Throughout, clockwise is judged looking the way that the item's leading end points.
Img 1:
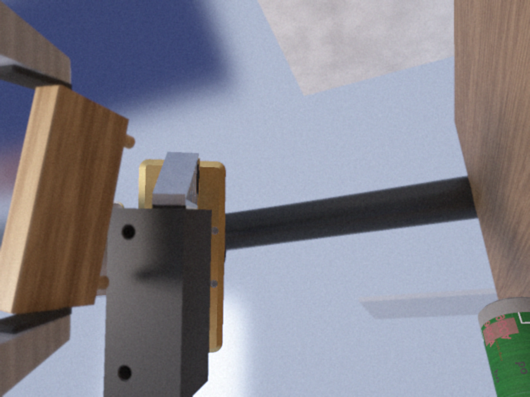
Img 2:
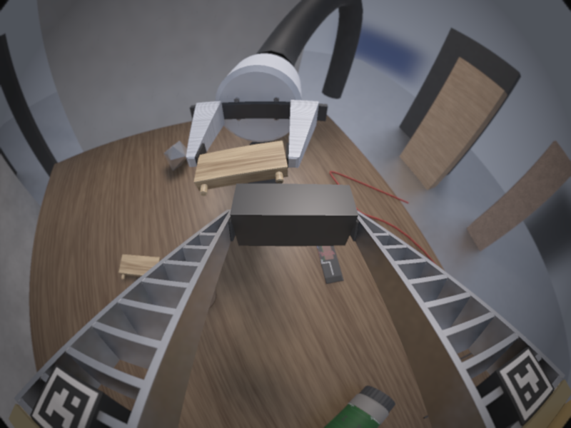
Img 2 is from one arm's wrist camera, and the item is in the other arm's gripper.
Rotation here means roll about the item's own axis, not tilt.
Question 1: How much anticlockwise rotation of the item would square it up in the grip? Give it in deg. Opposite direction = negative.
+5
